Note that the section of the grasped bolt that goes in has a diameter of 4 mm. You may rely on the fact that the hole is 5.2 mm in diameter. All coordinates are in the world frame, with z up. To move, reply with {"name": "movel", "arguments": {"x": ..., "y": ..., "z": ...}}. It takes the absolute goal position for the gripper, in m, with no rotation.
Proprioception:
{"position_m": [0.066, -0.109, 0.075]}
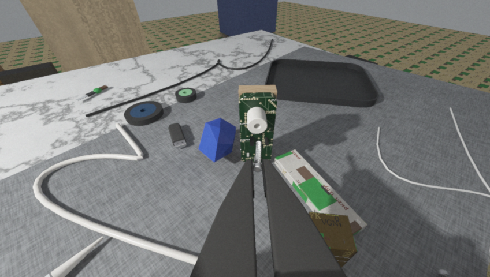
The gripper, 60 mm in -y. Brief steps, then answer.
Now at [0.066, -0.109, 0.075]
Move by [0.000, -0.060, 0.000]
x: 0.066 + 0.000 = 0.066
y: -0.109 - 0.060 = -0.169
z: 0.075 + 0.000 = 0.075
Answer: {"name": "movel", "arguments": {"x": 0.066, "y": -0.169, "z": 0.075}}
